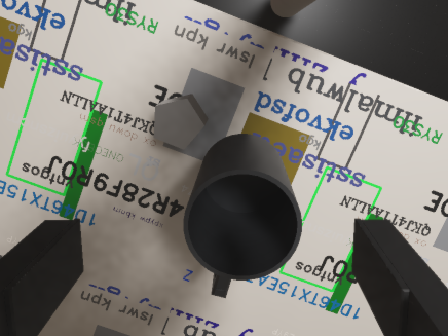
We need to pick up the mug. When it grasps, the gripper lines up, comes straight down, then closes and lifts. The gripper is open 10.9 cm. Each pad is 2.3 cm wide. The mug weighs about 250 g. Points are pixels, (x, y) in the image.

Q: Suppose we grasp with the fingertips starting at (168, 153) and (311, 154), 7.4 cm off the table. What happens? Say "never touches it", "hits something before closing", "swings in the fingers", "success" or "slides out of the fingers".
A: slides out of the fingers
